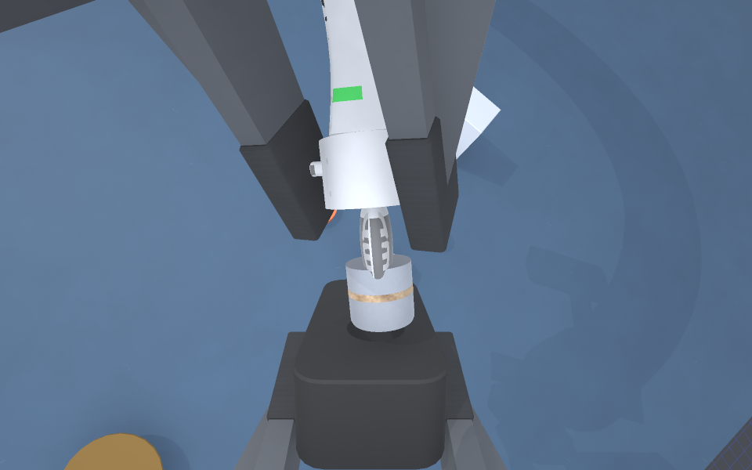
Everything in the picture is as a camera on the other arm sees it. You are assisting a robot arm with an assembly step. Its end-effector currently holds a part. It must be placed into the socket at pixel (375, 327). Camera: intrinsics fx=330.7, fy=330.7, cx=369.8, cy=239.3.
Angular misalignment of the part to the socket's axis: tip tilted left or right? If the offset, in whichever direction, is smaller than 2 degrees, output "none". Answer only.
Right
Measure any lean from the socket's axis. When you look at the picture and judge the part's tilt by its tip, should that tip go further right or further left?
The tip should go further left.
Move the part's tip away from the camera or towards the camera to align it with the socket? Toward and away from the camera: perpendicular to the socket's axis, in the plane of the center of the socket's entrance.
Away
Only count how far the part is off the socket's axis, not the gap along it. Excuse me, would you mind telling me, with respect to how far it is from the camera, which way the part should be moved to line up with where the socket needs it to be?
Farther from the camera
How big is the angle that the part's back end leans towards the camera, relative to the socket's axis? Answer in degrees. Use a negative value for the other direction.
-1
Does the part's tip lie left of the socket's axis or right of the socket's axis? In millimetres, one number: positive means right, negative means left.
2
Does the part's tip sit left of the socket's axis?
No
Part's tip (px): (382, 318)
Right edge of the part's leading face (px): (412, 316)
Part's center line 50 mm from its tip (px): (362, 61)
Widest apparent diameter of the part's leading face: 60 px
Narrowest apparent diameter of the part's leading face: 25 px
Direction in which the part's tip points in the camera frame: [0.08, 0.98, 0.17]
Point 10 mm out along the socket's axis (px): (375, 286)
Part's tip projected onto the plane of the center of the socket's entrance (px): (382, 344)
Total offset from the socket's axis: 8 mm
